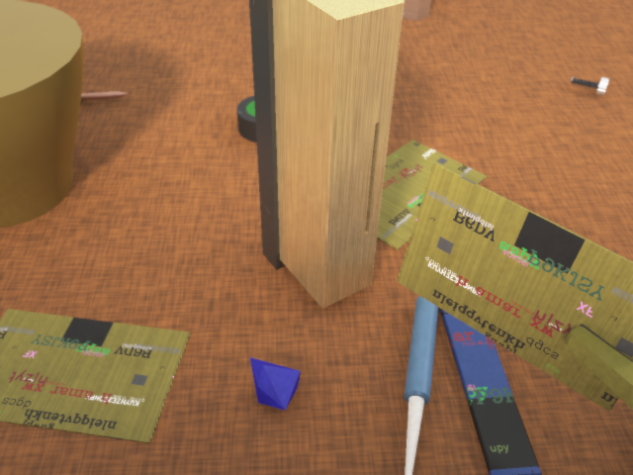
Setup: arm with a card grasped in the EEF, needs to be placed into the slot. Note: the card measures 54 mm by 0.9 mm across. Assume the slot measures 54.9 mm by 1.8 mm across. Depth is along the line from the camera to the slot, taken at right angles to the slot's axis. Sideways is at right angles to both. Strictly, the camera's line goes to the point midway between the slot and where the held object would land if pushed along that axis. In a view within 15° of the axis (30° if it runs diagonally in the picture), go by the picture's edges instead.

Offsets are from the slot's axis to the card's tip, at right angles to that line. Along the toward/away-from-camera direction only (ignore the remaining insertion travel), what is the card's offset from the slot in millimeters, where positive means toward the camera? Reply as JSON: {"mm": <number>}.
{"mm": 2}

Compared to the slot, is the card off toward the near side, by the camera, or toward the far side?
Toward the near side, 2 mm.

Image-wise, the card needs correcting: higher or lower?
Higher

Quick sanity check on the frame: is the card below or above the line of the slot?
Below

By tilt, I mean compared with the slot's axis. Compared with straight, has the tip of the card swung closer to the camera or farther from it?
closer

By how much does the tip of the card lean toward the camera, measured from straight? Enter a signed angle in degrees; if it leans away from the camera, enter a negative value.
13°

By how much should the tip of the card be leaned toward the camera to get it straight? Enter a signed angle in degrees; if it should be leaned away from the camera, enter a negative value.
-13°

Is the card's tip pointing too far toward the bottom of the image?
Yes

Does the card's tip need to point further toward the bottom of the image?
No

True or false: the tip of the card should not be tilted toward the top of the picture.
False
